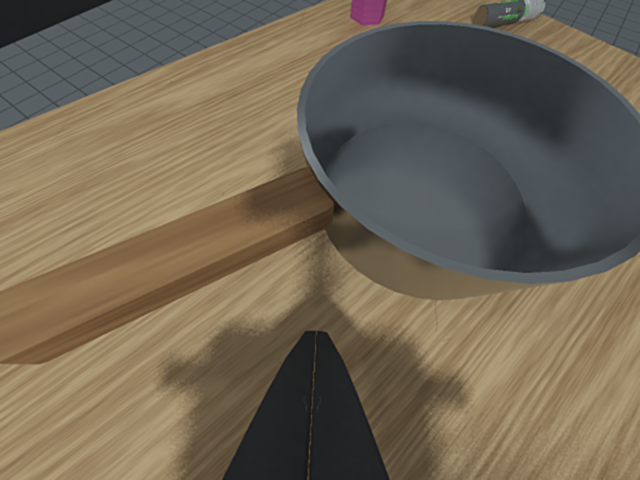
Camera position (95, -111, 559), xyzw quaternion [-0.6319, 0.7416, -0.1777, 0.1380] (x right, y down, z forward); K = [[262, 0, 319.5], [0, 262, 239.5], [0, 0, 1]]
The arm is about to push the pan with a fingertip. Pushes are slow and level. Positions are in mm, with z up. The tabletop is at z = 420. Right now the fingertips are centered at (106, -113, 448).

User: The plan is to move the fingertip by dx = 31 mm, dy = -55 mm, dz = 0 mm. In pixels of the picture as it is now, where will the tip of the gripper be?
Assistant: (420, 246)

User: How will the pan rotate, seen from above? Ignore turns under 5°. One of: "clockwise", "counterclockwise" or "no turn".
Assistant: counterclockwise
